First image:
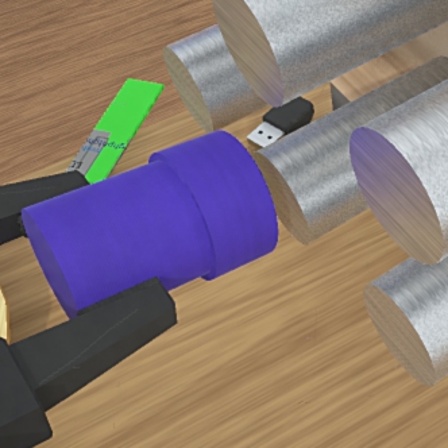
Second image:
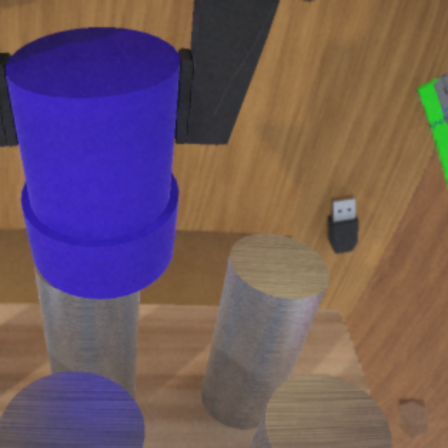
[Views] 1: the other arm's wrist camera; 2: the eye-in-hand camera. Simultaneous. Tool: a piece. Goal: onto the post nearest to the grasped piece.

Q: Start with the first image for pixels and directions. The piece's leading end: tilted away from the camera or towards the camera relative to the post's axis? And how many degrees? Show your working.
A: If it were straight, the piece would be seen about 78° from end-on
It's seen about 69° from end-on
Its back end leans 78 - 69 = 9° towards the camera, so its leading end points away from the camera
Answer: Away, 9°
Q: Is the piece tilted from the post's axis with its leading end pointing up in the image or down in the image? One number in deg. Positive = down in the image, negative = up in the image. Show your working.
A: Leading end at [243, 192]
30 mm back along its center line: [116, 244]
If it were straight, that would be at [120, 259]
The difference has a component of 14.3 px up in the image
At about 4.8 px/mm, that's 14.3 / 4.8 = 3.0 mm
Its back end leans asin(3.0 / 30) = 6° that way, so its leading end points down in the image
Answer: 6
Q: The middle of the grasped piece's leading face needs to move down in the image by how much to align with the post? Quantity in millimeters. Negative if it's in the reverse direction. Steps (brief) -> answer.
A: Leading end at [243, 192], post at [280, 199]
Gap along the axis ≈ 7.1 mm
Pushed straight on, it lands at [269, 178]
Its miss has a component of 23.6 px up in the image
Scale that way ≈ 4.33 px/mm
Offset = 23.6 / 4.33 = 5.5 mm
Answer: 5.5
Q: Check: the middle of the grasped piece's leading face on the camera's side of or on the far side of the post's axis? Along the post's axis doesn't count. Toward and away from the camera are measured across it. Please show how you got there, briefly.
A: The first image: leading end at [243, 192], post at [280, 199]
The second image: leading end at [102, 243], post at [87, 257]
Let g be the gap along the axis, d the offset away from the first image's camera, and s the offset downward in the first image
s ≈ -5.5 mm
In the first image it looks 6.7 mm out along the axis: 0.97 g + 0.24 d = 6.7
In the second image it looks 3.4 mm across the axis (right is positive): 0.69 d - 0.72 s = 3.4
Solving: g = 7.1 mm, d = -0.8 mm
Answer: Camera's side
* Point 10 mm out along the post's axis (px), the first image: [243, 219]
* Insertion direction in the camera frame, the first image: [0.79, -0.49, 0.38]
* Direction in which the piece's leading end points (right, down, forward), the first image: [0.76, -0.39, 0.52]
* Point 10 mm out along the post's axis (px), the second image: [85, 221]
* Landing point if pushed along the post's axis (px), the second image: [103, 268]
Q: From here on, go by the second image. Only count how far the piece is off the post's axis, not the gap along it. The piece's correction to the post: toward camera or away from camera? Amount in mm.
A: Away from camera, 4.3 mm.
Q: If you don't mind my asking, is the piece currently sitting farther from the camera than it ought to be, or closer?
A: closer
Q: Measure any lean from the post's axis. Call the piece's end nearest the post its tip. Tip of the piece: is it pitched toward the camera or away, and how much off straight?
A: Away, 10°
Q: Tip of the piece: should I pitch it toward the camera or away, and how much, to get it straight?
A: Toward, 10°
